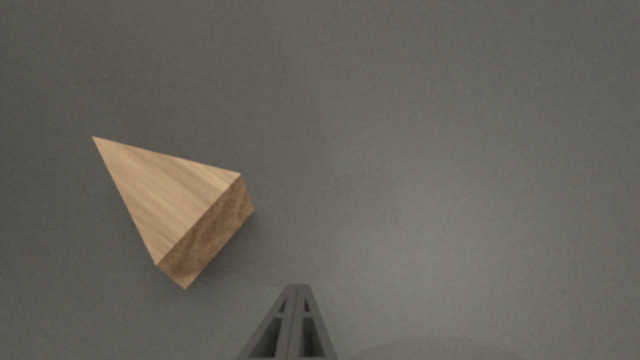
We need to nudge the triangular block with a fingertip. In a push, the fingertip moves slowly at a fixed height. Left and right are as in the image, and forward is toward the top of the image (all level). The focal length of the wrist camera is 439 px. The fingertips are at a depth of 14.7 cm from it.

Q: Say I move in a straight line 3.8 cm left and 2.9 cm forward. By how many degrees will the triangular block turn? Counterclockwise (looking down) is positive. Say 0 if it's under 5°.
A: 0

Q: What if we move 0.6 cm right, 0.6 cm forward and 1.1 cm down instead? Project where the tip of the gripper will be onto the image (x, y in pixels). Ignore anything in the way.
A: [316, 293]

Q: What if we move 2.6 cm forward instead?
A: [300, 231]
